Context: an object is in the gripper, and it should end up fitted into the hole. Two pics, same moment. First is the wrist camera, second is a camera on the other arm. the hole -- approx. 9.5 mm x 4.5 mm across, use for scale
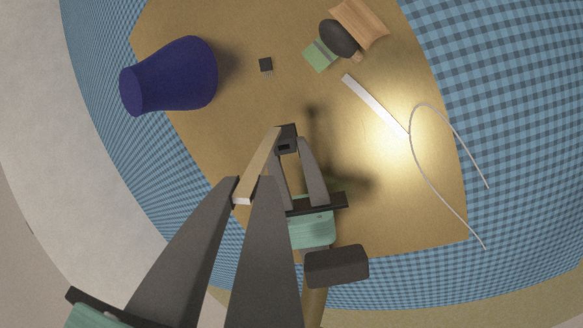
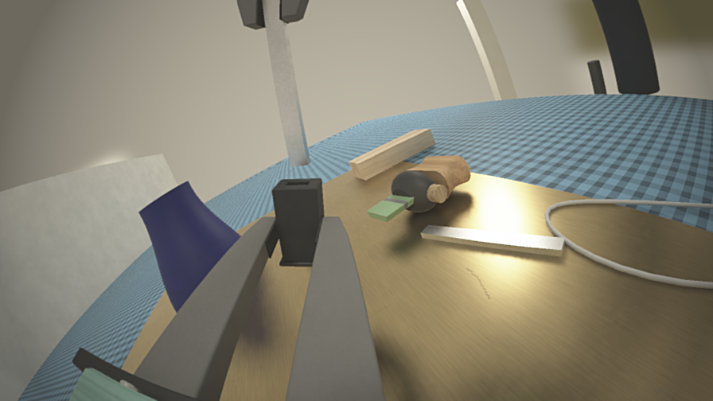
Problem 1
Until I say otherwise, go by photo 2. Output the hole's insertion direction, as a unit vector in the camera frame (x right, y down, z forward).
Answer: [0.02, 0.92, 0.38]
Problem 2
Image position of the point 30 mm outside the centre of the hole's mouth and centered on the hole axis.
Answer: (291, 108)
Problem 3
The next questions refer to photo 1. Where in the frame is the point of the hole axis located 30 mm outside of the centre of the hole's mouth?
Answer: (281, 165)
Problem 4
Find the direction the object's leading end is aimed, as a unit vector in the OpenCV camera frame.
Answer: [0.12, -0.53, 0.84]
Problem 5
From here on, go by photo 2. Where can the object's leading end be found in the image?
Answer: (300, 164)
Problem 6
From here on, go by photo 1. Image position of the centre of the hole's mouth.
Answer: (283, 147)
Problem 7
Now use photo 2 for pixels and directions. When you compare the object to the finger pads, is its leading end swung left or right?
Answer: Right
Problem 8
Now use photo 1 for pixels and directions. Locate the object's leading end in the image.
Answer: (275, 129)
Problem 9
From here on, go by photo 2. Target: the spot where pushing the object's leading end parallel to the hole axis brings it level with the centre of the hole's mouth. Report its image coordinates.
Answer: (301, 171)
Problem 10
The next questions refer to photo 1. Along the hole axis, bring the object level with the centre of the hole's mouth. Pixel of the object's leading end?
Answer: (276, 127)
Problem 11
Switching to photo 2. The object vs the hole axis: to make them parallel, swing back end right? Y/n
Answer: Yes
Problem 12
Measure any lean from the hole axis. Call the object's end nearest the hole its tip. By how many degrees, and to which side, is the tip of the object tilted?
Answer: 7° to the right
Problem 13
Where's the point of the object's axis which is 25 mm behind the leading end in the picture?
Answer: (290, 111)
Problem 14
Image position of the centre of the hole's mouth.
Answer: (297, 183)
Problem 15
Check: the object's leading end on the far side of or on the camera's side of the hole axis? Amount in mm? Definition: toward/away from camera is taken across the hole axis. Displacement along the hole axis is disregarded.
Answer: 17.6 mm to the far side
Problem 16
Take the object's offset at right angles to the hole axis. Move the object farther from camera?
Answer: No
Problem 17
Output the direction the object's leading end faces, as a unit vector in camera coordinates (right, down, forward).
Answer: [0.13, 0.91, 0.40]
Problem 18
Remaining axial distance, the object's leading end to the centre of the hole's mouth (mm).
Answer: 3.3 mm
